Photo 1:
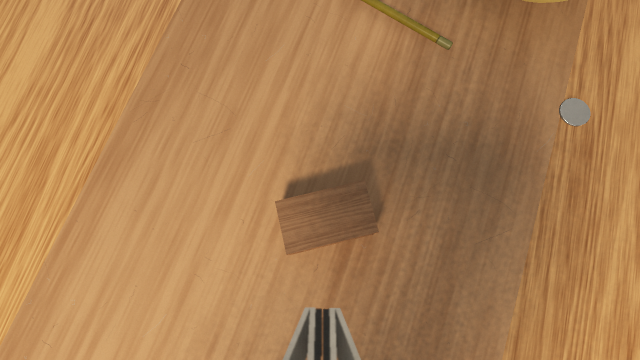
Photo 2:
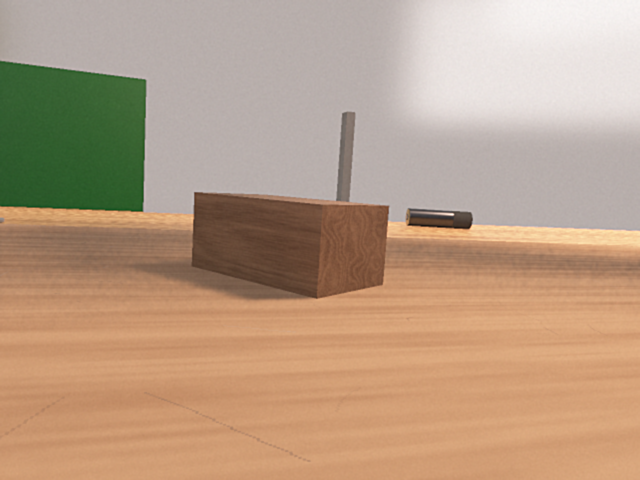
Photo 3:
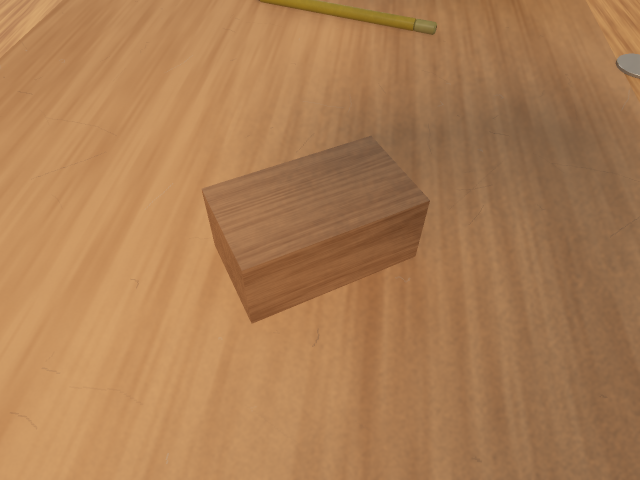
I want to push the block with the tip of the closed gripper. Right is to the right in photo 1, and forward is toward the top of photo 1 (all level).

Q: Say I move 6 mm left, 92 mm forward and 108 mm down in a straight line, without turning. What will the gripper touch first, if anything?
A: Nothing
